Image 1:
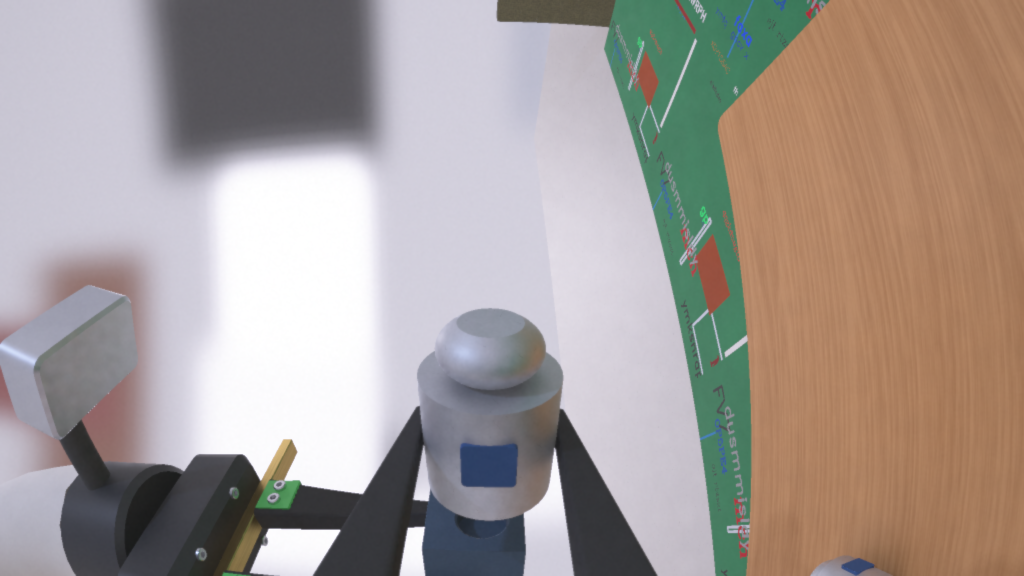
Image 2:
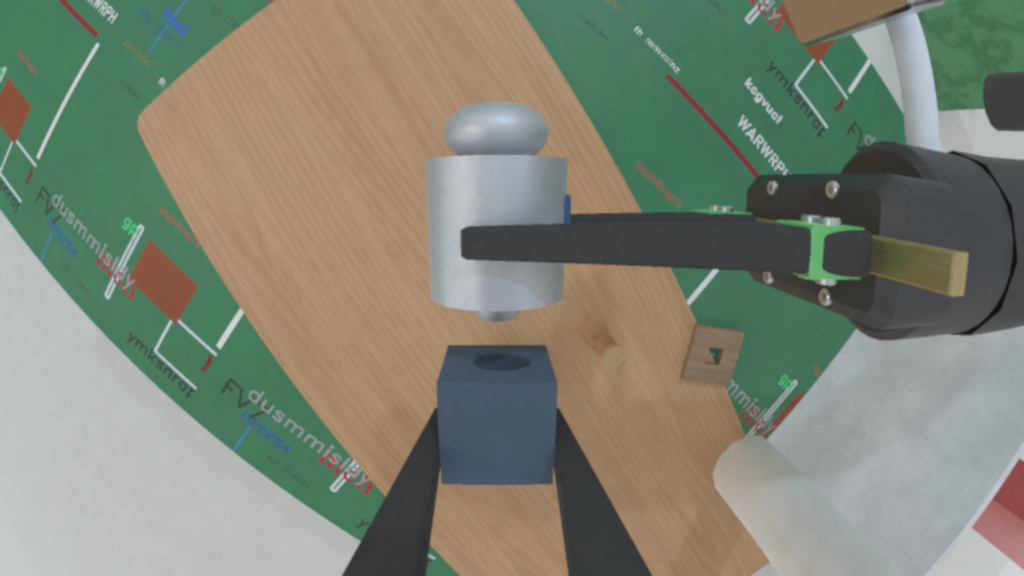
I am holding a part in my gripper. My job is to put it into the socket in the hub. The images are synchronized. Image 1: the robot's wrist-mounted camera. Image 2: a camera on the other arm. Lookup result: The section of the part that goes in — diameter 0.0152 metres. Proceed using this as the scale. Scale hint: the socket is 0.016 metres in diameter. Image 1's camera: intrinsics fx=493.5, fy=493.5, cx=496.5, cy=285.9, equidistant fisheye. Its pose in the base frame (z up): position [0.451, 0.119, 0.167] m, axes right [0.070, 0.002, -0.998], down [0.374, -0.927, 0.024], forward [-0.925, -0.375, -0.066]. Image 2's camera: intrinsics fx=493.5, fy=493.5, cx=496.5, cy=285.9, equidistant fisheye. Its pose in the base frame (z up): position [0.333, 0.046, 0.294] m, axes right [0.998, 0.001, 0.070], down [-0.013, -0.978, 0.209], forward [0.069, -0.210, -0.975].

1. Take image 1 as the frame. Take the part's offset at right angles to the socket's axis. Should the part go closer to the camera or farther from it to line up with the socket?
Closer
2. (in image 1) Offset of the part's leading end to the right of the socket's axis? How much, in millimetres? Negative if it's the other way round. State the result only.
+2
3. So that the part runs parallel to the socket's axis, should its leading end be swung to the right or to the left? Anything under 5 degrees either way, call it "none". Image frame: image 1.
none
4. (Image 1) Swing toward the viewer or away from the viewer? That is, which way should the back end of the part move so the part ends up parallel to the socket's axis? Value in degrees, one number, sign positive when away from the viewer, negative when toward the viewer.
-0.4
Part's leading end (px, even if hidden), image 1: (489, 489)
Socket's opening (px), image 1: (482, 517)
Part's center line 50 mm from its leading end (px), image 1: (490, 348)
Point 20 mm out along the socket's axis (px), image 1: (482, 474)
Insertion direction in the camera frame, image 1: [-0.02, 0.93, 0.37]
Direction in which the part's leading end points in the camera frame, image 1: [-0.01, 0.93, 0.37]
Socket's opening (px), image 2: (501, 359)
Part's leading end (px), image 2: (497, 316)
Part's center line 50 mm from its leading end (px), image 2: (495, 133)
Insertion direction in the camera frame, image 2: [0.00, 0.98, 0.19]
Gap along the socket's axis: 12 mm
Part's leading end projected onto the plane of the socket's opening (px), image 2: (497, 357)
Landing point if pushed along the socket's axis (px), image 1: (488, 515)
